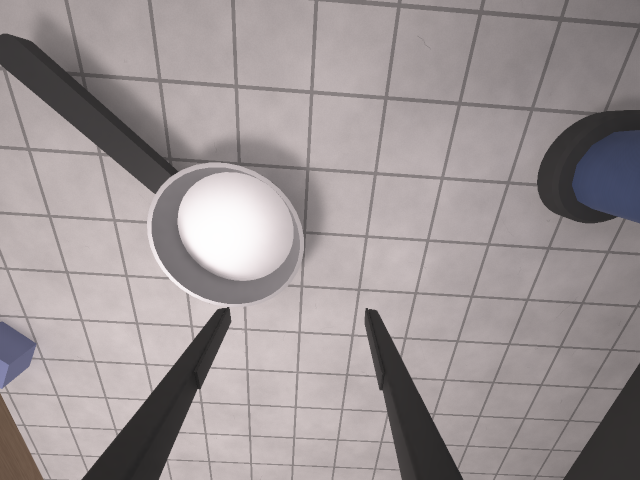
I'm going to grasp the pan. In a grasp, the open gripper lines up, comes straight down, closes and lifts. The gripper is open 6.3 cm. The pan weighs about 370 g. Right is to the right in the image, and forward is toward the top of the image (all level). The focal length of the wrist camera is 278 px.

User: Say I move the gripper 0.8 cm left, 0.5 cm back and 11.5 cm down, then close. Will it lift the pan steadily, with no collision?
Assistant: No
